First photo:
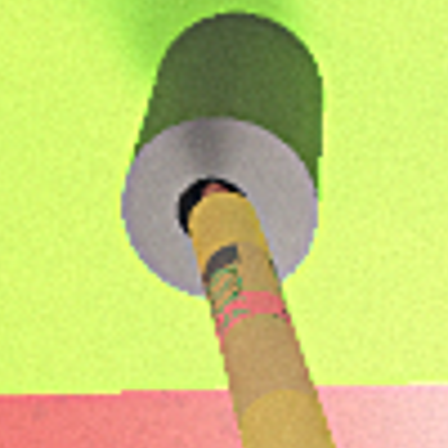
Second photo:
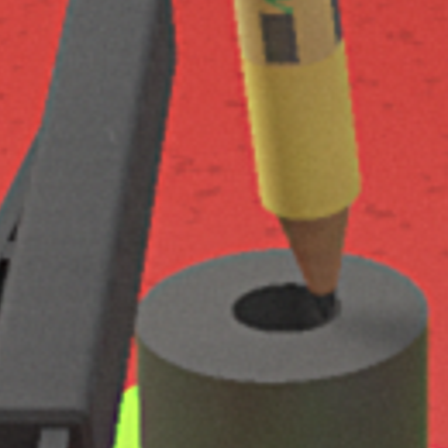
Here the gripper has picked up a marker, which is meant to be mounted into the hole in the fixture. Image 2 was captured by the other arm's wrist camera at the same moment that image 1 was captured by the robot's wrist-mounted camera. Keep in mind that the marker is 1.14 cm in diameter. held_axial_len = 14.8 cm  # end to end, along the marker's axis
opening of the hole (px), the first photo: (214, 212)
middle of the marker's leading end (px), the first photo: (211, 183)
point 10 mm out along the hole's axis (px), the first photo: (209, 236)
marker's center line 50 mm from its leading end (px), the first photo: (250, 314)
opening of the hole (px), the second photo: (286, 307)
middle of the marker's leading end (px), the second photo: (326, 316)
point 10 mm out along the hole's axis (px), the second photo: (285, 229)
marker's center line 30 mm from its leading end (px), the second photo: (298, 95)
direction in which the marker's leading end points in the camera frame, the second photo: [0.08, 0.91, 0.41]
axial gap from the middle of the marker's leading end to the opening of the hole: 0.3 mm
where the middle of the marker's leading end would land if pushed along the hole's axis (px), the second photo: (326, 318)
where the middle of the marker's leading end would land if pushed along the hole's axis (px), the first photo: (212, 182)

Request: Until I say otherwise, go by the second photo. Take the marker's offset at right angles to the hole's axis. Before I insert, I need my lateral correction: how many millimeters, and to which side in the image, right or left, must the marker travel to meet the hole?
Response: 4.7 mm, left

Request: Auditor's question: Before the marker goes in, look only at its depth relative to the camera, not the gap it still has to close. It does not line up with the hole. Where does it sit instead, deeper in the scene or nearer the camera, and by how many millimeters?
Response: Nearer the camera, 3.0 mm

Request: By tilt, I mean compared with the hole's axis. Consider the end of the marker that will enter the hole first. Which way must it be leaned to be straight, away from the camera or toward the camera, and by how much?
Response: Toward the camera, 9°

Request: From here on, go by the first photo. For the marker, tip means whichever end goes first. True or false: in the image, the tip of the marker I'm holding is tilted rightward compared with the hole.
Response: False

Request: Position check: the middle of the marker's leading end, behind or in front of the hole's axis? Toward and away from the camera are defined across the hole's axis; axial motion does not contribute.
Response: in front

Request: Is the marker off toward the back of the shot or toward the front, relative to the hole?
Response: Toward the front
